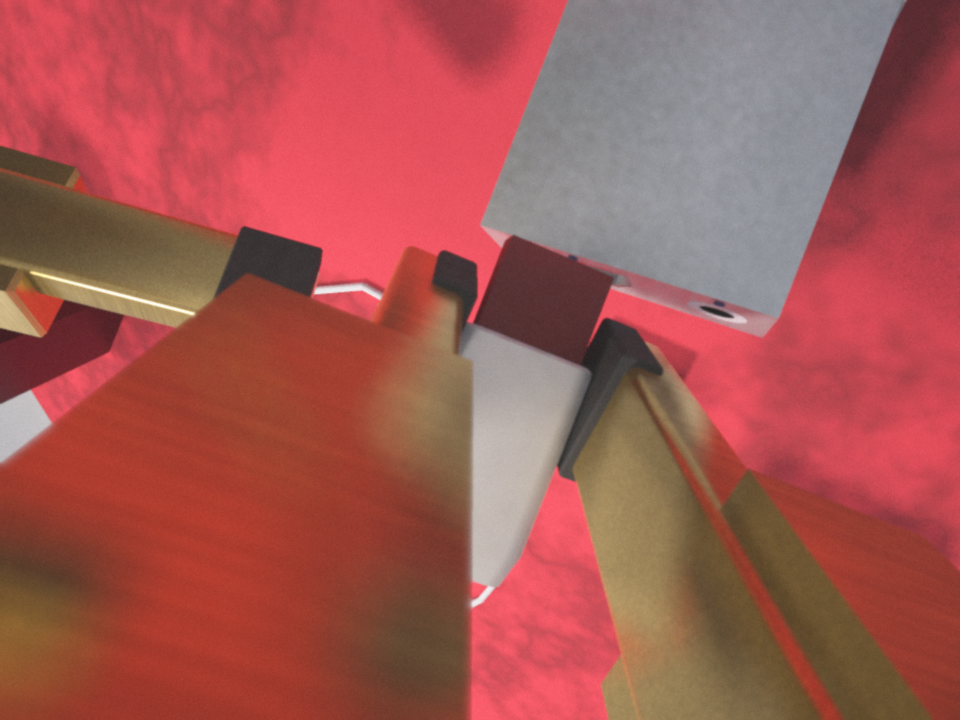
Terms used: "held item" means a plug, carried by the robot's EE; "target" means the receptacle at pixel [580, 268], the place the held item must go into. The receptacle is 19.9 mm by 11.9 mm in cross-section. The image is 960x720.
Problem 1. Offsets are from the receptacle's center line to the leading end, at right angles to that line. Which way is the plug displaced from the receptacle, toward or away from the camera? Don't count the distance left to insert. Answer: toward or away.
toward
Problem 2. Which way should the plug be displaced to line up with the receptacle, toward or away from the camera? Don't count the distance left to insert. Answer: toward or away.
away
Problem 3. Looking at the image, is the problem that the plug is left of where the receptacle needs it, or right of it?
It's left of it.
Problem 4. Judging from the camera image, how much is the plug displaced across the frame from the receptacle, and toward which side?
5 mm toward the left
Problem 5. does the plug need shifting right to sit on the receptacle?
yes
